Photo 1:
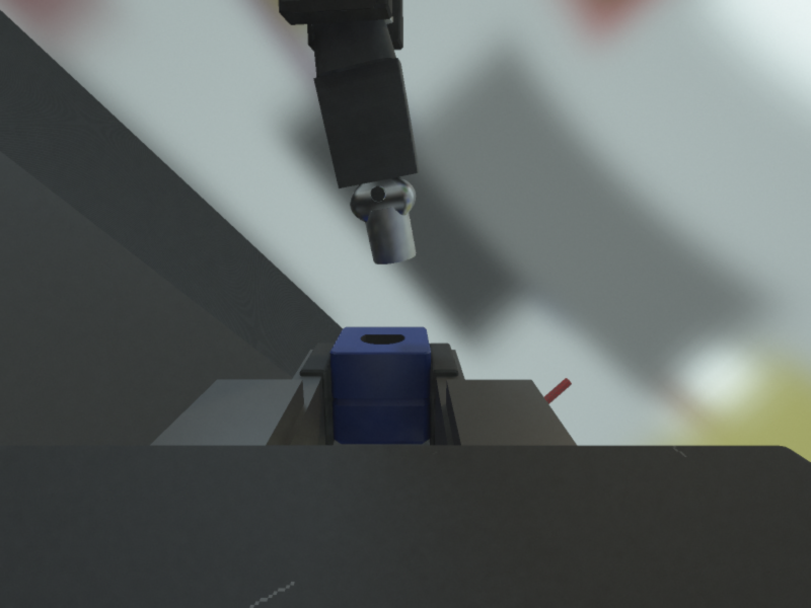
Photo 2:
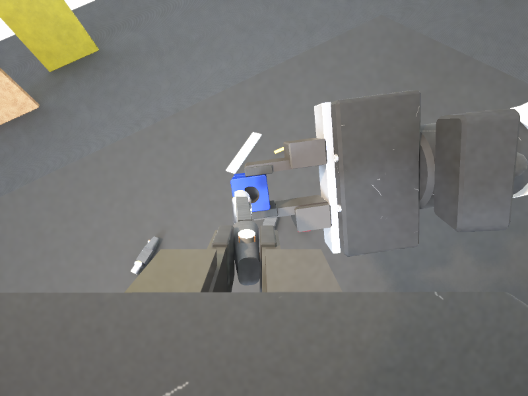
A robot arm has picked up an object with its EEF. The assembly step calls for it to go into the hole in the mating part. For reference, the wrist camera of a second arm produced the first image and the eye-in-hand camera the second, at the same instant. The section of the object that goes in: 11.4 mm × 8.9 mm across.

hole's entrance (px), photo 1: [382, 337]
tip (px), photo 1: [395, 258]
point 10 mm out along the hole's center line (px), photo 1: [382, 300]
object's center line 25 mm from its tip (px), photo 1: [375, 159]
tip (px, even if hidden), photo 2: [240, 198]
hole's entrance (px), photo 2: [250, 194]
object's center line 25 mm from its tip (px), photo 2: [242, 218]
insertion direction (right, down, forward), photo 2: [-0.01, -0.25, 0.97]
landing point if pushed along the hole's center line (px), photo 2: [242, 191]
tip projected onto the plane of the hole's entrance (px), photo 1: [395, 332]
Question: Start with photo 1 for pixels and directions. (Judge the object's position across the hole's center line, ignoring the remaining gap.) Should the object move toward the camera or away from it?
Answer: toward
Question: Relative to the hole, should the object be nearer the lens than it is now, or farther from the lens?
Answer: Nearer
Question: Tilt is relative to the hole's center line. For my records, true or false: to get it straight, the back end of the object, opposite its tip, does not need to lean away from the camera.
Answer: False
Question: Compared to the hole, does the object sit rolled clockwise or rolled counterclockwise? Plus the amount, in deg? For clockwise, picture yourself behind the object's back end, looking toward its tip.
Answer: 8° clockwise
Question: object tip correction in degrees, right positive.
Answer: -11
